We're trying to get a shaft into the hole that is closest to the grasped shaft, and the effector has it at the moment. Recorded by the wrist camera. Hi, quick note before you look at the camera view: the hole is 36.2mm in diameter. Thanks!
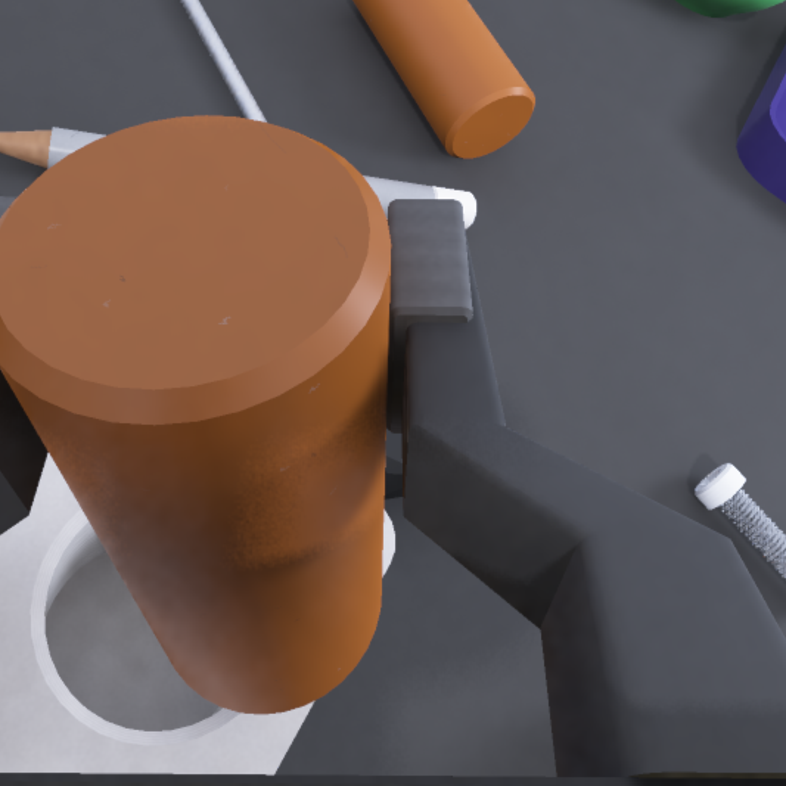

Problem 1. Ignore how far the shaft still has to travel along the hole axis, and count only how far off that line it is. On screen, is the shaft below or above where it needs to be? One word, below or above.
below
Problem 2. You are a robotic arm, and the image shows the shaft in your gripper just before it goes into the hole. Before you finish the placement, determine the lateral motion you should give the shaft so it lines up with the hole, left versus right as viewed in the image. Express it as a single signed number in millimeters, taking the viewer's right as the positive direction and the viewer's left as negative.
-12.3 mm
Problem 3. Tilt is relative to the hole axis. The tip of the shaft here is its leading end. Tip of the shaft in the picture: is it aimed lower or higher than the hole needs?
lower
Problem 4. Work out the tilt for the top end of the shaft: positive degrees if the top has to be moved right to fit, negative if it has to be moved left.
+20°
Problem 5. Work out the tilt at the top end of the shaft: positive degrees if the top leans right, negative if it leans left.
-20°
